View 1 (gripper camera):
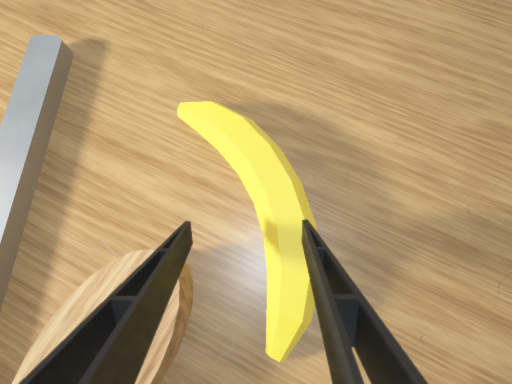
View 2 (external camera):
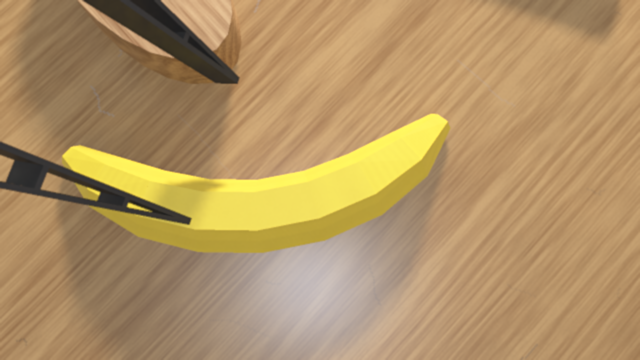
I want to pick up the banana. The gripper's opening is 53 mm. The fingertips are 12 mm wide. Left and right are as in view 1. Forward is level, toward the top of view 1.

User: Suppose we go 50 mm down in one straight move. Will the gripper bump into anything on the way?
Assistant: Yes
